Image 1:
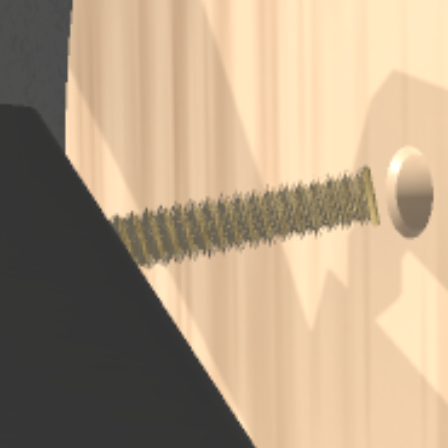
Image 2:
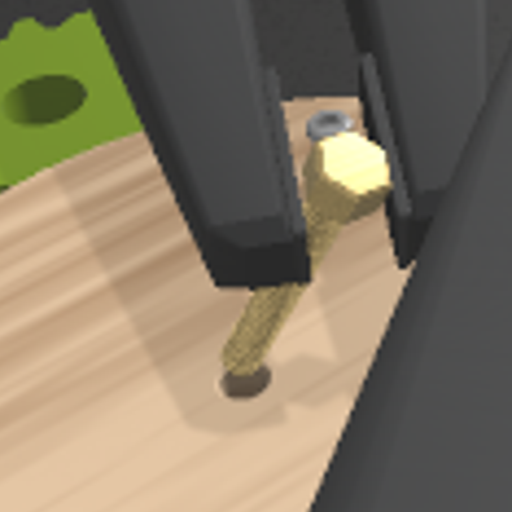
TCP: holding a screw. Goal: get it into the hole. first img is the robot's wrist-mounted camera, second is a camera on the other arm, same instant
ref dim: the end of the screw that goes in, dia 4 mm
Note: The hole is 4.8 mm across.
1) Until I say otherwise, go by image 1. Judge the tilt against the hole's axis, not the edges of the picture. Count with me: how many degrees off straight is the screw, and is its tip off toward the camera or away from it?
27.7 degrees, toward the camera.

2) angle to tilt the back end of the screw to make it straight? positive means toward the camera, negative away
+27.7°

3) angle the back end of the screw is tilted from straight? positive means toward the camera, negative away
-27.7°

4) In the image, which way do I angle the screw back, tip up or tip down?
Tip down
